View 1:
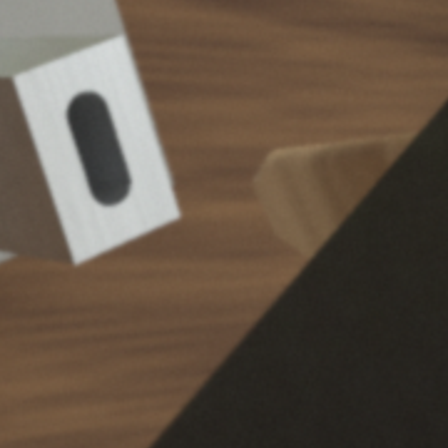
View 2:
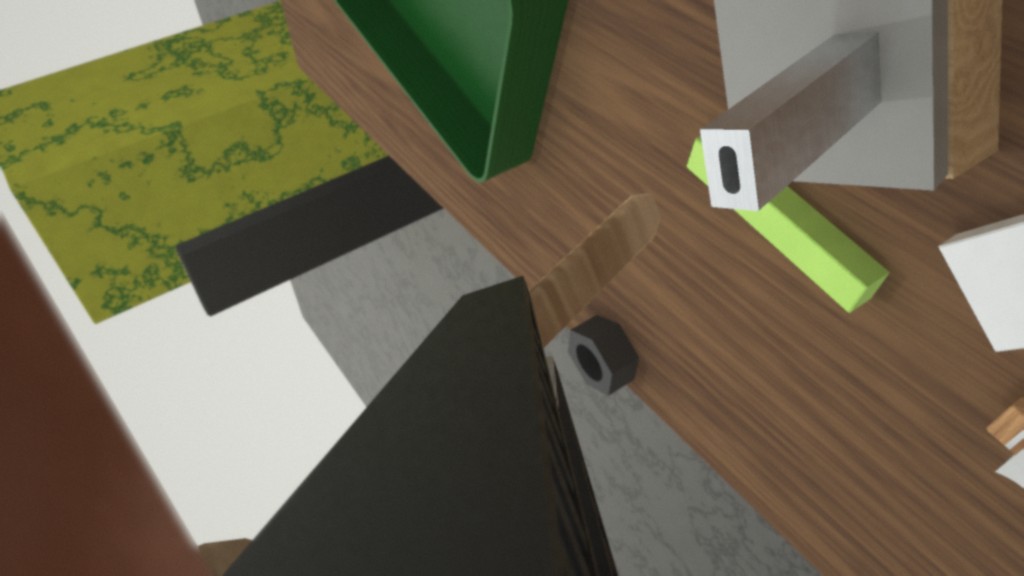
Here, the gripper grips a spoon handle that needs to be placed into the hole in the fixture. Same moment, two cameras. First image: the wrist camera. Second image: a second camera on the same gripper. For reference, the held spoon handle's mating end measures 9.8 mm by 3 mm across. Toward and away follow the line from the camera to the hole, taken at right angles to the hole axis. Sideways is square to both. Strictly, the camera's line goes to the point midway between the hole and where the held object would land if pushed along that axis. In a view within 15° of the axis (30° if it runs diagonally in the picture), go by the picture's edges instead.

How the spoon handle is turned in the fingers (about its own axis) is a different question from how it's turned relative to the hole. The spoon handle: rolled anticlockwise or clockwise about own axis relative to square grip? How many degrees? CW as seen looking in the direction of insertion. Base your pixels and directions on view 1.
Clockwise, 2°

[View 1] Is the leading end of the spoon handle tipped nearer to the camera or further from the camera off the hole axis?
Further

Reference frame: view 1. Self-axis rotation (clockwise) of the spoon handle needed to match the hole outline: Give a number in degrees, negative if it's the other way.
7

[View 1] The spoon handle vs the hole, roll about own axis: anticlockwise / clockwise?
Anticlockwise

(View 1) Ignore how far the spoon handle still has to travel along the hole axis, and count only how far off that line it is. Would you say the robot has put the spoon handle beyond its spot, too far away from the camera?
Yes

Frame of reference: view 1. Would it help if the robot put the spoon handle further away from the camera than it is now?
No

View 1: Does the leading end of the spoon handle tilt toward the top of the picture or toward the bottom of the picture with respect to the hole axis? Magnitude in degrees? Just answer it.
Down, 5°

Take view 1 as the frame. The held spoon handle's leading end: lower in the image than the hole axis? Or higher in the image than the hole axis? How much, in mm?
Lower, 4 mm

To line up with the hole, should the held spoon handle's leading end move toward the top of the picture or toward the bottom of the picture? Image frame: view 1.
Up

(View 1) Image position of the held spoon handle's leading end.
(273, 206)

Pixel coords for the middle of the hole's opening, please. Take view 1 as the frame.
(99, 148)

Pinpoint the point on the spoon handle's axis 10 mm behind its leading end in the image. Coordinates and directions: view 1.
(337, 201)

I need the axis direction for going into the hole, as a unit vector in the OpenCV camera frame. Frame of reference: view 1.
[-0.66, 0.00, 0.75]

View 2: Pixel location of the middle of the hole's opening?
(729, 170)

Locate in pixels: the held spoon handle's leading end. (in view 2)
(653, 206)

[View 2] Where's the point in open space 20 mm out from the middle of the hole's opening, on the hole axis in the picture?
(678, 210)

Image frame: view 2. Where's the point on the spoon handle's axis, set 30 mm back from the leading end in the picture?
(559, 296)

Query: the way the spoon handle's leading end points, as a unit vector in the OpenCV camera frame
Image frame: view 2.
[0.63, -0.58, 0.52]

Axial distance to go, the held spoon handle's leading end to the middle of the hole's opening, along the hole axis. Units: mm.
27 mm

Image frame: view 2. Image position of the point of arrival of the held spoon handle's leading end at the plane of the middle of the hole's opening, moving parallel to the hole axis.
(725, 151)

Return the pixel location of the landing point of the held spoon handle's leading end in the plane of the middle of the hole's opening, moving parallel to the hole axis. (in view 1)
(116, 190)
